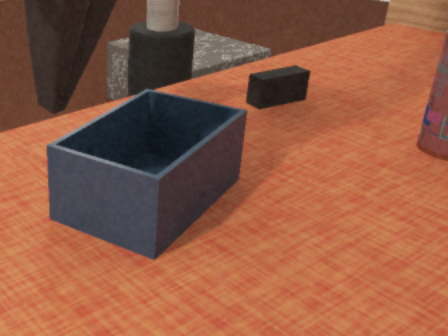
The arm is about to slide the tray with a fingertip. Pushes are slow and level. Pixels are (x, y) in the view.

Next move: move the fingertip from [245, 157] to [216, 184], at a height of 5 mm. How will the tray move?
It slides, and turns clockwise by about 20° (seen from above).
